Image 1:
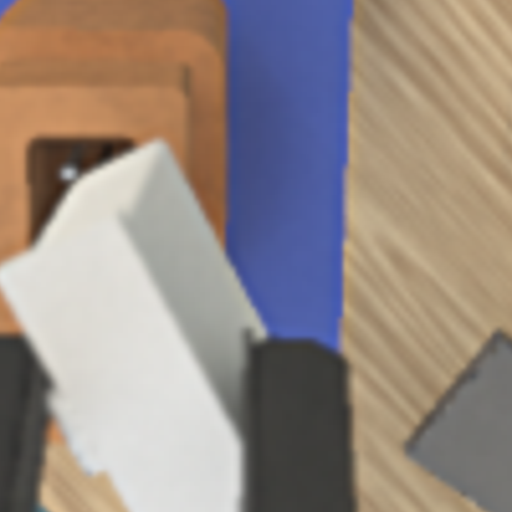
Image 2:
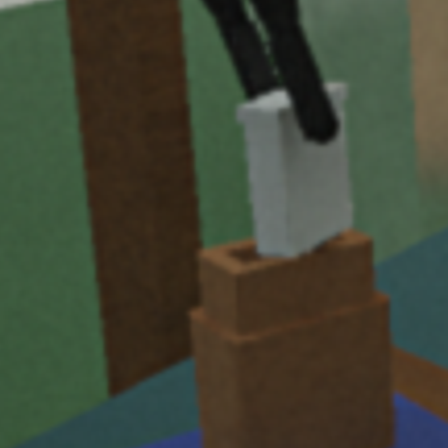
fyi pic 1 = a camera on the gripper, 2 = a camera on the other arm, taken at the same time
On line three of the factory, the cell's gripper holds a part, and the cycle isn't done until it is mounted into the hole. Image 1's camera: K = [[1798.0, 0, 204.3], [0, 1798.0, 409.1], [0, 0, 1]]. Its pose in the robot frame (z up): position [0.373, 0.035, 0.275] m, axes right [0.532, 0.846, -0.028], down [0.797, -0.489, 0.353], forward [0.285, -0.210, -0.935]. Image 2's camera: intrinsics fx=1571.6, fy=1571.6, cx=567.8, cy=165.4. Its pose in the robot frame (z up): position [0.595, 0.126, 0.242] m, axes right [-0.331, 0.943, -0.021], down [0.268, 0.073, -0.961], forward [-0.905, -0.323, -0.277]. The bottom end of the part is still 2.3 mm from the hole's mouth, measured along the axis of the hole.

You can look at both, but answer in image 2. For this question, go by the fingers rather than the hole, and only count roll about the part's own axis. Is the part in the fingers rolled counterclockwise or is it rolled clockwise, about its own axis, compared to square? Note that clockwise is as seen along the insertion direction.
counterclockwise
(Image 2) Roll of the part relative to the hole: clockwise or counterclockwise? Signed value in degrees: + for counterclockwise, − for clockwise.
28
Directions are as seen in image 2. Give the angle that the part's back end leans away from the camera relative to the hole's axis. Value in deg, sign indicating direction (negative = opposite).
3
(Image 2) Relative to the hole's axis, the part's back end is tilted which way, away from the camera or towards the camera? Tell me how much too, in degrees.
3 degrees away
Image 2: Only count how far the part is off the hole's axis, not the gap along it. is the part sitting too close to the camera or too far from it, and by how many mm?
too close to the camera, 5.5 mm
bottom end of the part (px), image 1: (181,278)
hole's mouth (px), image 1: (84,271)
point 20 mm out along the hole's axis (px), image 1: (50,375)
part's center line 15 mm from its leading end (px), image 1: (156,356)
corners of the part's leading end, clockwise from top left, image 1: (71,182), (163,136), (288,371), (198,413)
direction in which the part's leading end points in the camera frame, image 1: [0.08, -0.35, 0.93]
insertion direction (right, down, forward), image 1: [0.03, -0.35, 0.94]
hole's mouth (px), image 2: (285,245)
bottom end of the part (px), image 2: (306,240)
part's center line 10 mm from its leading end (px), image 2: (300,176)
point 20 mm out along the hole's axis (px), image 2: (276,118)
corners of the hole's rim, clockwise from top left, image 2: (222,252), (324,227), (347,238), (244,264)
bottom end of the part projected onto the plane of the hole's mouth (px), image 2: (307,255)
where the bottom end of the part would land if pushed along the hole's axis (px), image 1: (182,268)
